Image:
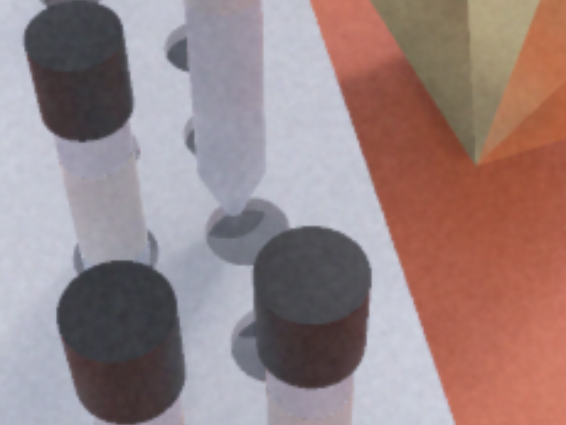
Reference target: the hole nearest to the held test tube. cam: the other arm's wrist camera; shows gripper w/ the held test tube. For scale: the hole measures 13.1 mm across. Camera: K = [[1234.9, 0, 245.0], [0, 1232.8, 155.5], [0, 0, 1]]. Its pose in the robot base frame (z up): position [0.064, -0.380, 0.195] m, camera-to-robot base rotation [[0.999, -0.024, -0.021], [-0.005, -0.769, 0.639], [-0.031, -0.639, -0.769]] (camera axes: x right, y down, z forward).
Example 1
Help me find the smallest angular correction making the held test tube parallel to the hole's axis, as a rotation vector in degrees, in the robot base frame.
[6, 0, 0]
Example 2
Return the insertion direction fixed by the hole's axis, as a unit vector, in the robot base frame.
[0.00, 0.00, -1.00]
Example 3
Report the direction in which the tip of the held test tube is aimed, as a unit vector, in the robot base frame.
[0.00, -0.10, -0.99]
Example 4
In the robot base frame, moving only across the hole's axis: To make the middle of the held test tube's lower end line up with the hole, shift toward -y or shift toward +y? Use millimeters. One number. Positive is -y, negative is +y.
2.3
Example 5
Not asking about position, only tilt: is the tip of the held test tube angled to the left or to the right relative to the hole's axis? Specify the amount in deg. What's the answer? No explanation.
0°
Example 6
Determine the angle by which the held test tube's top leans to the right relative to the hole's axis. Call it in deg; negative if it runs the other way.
0
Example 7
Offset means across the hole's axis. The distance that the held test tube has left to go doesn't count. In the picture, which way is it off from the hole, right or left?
left
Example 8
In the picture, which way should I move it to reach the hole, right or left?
right
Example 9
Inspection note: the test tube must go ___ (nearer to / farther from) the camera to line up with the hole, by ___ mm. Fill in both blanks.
Nearer to, 2.3 mm
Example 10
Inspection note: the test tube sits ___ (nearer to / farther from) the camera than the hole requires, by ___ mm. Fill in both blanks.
Farther from, 2.3 mm
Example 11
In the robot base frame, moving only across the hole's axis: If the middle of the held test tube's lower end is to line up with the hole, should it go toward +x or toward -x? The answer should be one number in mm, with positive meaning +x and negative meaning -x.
2.0
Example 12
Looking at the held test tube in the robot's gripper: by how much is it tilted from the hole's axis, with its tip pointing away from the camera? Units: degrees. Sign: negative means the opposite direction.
-6
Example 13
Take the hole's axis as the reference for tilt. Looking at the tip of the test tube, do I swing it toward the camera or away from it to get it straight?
Away
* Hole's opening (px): (247,230)
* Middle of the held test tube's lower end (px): (233,209)
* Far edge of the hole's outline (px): (245,197)
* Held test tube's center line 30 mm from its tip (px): (226,60)
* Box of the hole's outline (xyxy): [205, 197, 290, 265]
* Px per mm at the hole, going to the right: 6.5
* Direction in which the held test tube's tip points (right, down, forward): [0.03, 0.71, 0.70]
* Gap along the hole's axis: 2.5 mm
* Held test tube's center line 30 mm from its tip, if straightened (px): (225,75)
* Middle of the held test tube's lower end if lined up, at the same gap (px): (247,221)
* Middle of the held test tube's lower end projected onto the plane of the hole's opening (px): (234,219)
